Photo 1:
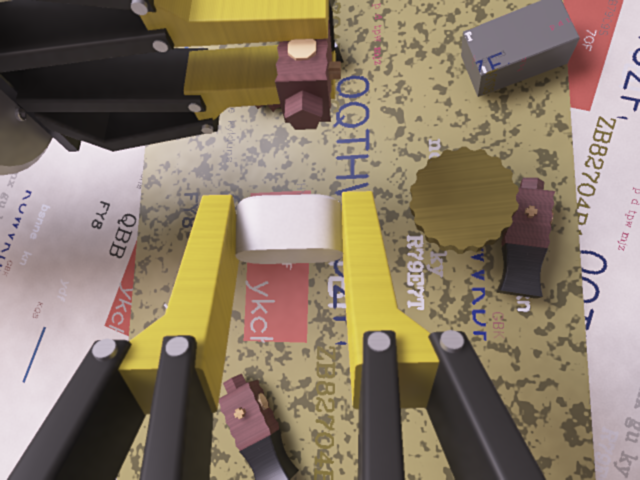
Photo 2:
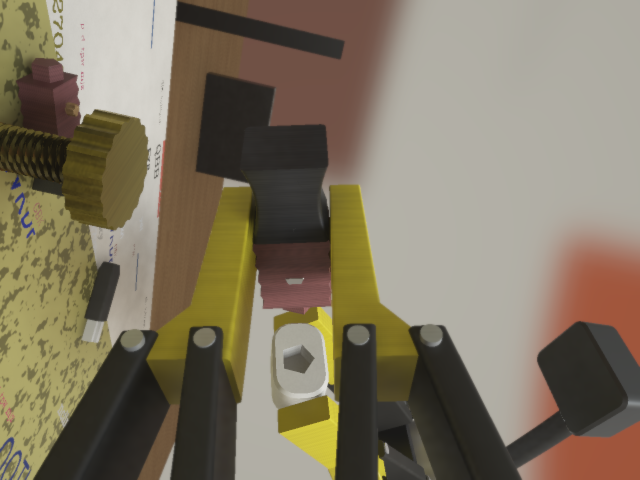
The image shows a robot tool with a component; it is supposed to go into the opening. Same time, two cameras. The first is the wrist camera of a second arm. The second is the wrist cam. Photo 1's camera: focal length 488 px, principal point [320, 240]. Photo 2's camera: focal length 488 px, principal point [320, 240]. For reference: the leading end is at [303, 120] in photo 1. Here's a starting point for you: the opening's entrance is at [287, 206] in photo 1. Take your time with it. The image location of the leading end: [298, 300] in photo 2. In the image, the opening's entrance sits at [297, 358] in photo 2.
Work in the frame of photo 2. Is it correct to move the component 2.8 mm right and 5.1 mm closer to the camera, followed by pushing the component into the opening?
No. Swing the component's back end 8° right, pivoting on its leading end. Roll it 4° counterclockwise, as seen from its back end. Then make that move, and push it straight in.
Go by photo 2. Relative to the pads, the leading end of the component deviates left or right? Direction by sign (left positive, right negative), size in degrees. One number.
0
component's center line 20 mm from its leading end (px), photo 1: [305, 71]
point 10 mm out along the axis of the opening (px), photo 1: [286, 175]
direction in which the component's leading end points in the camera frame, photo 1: [-0.02, 0.93, -0.37]
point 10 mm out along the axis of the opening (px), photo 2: [299, 344]
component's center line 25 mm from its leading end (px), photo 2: [293, 250]
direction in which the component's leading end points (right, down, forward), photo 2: [0.02, 0.70, 0.71]
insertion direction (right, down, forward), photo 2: [-0.11, 0.68, 0.73]
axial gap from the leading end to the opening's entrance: 29.3 mm
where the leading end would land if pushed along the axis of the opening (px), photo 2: [292, 345]
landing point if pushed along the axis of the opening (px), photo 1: [305, 207]
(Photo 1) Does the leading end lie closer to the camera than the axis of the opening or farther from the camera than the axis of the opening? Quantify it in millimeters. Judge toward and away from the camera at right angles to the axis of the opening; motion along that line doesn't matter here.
1.4 mm farther
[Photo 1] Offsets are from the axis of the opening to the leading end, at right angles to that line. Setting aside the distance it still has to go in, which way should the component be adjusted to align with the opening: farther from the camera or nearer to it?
Nearer
